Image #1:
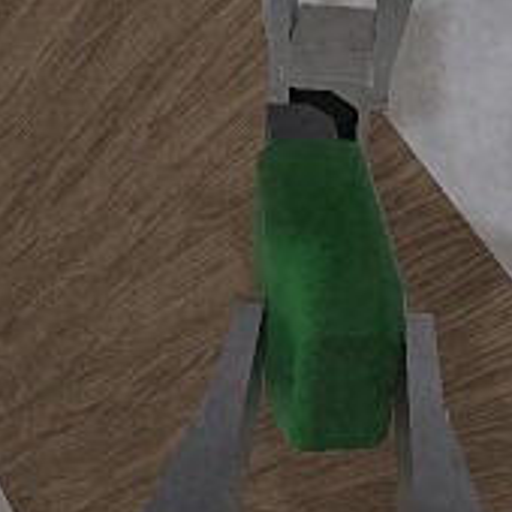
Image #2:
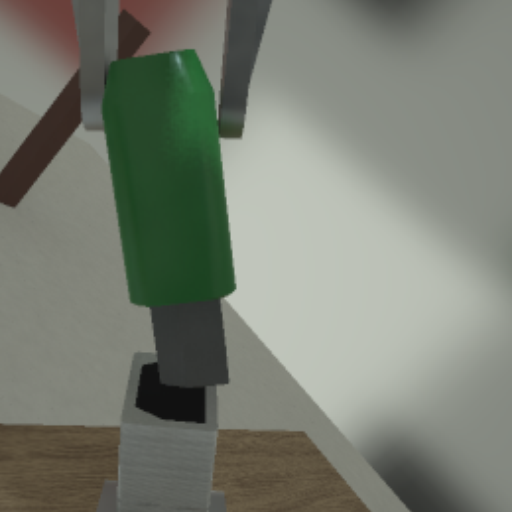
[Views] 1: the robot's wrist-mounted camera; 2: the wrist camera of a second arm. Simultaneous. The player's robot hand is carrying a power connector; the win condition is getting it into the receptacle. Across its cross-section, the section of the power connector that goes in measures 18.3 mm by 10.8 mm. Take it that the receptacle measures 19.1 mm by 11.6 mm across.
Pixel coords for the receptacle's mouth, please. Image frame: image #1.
(321, 143)
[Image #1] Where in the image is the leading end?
(297, 150)
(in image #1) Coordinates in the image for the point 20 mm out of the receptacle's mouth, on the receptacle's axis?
(312, 202)
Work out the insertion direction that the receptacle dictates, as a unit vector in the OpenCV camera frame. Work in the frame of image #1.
[0.11, -0.29, 0.95]
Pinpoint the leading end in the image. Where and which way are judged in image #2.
(195, 366)
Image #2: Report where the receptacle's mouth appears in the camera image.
(172, 387)
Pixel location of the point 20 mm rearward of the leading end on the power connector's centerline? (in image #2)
(180, 249)
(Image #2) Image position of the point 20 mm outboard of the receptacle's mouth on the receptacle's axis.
(180, 280)
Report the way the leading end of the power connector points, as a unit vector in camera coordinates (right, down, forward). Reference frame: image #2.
[0.14, 0.97, 0.21]
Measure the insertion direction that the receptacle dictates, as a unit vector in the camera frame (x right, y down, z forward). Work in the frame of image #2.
[-0.05, 0.92, 0.38]
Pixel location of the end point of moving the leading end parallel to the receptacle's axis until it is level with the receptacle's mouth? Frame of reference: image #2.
(192, 392)
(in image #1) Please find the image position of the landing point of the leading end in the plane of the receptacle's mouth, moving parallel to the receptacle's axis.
(300, 137)
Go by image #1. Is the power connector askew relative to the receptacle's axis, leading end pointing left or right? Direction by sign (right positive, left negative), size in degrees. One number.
-13
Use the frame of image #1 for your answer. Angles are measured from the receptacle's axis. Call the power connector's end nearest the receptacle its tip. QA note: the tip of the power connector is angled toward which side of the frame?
Left
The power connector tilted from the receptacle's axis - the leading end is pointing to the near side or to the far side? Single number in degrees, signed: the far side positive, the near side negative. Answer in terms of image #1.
-8
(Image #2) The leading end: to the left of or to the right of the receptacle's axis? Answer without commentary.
Right
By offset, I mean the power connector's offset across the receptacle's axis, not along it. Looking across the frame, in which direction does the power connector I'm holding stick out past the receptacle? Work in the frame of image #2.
To the right.
